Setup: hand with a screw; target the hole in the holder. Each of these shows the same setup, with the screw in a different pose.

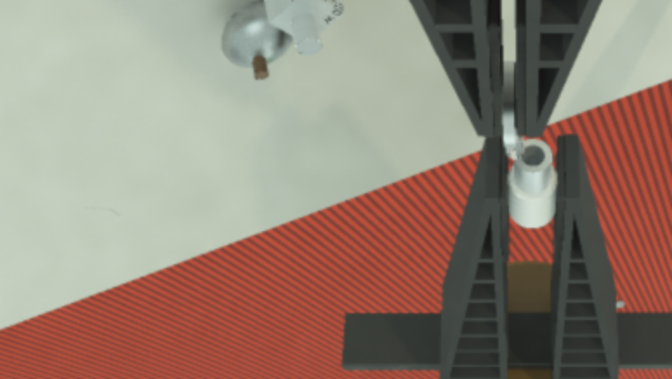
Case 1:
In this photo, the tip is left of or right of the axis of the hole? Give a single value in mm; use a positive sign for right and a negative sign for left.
-4

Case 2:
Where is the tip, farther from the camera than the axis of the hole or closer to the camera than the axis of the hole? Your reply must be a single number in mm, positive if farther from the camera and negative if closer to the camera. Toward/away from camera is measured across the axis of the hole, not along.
1

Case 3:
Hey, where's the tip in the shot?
(515,151)

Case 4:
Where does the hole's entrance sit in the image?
(533,155)

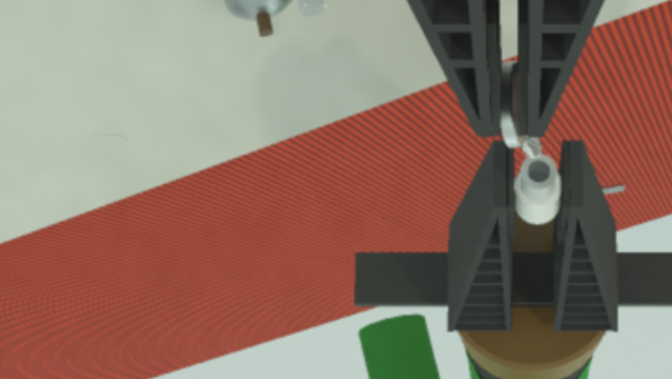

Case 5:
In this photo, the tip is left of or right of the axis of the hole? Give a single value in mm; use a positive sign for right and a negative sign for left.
-1

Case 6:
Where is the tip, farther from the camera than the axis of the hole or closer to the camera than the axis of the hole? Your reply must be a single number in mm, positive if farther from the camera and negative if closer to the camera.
2

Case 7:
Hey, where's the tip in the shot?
(533,150)

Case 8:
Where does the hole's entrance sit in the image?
(538,171)
